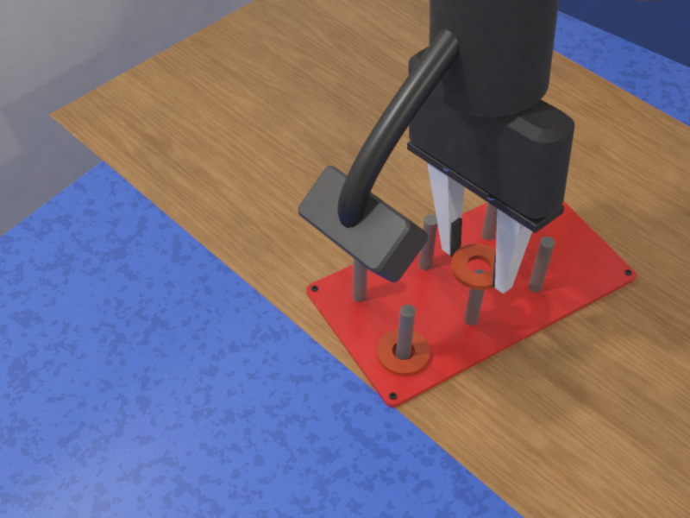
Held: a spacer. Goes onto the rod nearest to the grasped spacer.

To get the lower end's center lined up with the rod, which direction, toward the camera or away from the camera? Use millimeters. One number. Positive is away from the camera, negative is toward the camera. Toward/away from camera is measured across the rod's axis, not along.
-2.3
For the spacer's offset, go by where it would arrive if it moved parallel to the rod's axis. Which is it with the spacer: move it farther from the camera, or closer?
Move it closer to the camera, 2.3 mm.
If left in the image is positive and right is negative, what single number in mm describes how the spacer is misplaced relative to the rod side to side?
+1.9 mm
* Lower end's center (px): [478, 268]
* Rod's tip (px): [479, 275]
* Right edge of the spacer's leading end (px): [504, 273]
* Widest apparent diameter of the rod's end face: 15 px
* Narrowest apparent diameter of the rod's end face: 12 px
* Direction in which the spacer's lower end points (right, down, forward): [-0.01, 0.63, 0.77]
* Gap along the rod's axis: 3.2 mm
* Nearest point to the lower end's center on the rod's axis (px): [480, 272]
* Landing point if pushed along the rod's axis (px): [477, 271]
